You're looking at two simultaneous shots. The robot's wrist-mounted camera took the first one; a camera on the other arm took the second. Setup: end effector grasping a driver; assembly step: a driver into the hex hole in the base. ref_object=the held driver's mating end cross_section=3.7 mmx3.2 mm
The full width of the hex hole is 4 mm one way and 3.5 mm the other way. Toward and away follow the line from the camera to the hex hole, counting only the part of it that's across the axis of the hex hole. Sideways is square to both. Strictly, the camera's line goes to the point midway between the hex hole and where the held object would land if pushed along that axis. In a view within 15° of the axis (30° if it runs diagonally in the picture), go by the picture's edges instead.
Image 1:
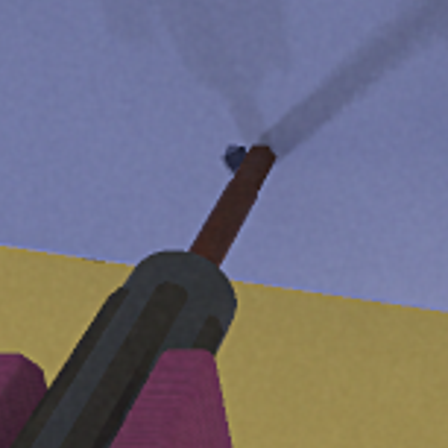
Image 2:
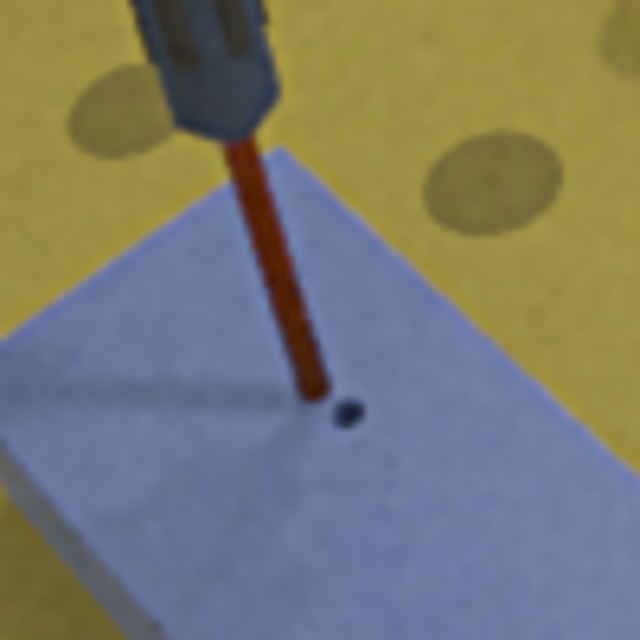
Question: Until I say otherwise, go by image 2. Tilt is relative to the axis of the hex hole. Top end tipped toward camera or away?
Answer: away

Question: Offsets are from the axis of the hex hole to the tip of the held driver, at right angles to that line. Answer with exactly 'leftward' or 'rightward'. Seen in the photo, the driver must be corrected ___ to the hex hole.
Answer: rightward

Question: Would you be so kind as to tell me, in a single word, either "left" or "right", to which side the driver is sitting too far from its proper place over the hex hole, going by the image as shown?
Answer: left

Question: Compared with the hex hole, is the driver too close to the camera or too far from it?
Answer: Too far
